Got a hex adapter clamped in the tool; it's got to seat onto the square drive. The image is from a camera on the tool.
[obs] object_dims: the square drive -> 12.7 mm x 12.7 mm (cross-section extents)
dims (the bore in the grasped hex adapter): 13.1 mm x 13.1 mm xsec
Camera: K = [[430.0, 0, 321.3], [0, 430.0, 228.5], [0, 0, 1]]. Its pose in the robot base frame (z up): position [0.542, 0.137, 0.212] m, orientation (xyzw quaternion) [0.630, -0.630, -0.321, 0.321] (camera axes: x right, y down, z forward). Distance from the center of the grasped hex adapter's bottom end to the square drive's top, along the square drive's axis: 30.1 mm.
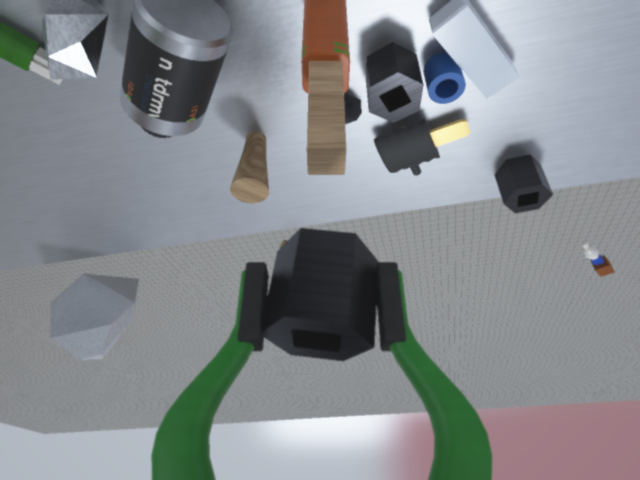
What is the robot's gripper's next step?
Tilt the hex adapter's rear end 7 degrees right, pivoting on its leading end. Shift the hex adapter 10.0 mm towards the camera. Then guide it straight on.
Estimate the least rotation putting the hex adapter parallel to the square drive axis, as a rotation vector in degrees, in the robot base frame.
[7, 0, 0]
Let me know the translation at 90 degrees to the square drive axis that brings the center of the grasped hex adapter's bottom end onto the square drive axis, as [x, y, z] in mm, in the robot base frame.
[10.0, 0.3, 0.0]
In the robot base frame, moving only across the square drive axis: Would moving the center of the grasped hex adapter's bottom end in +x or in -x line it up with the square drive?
+x
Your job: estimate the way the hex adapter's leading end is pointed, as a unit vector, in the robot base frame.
[0.00, -0.12, -0.99]
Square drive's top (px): (326, 161)
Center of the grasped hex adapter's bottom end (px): (327, 255)
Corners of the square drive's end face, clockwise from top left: (306, 147), (346, 147), (344, 174), (307, 174)
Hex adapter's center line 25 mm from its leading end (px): (317, 332)
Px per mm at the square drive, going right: 3.0
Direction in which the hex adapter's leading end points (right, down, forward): [0.12, -0.80, 0.58]
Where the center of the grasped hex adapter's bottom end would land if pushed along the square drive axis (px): (327, 182)
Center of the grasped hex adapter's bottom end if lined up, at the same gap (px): (327, 236)
